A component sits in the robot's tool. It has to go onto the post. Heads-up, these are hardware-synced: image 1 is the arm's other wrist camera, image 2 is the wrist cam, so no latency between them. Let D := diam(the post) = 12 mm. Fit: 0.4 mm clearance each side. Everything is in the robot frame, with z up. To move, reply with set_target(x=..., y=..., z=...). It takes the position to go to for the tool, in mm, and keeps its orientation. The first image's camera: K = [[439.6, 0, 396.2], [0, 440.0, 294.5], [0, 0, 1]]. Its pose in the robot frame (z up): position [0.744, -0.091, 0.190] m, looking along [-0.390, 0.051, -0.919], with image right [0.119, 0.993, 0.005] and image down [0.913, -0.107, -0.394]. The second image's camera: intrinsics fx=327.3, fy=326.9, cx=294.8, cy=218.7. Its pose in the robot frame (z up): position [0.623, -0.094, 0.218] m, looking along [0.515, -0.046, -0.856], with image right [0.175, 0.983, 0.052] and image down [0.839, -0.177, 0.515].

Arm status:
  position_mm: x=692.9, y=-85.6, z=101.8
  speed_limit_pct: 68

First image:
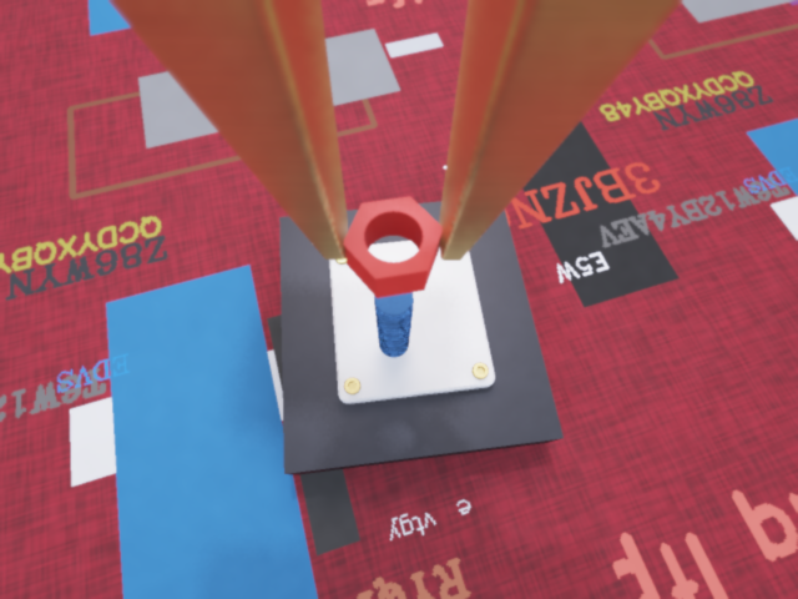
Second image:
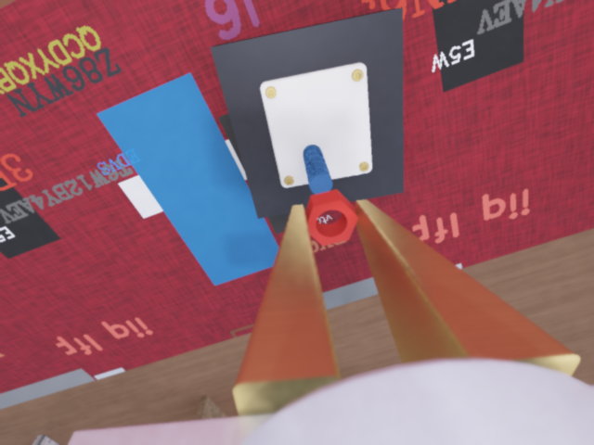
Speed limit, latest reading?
68%

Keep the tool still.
set_target(x=692.9, y=-85.6, z=101.8)
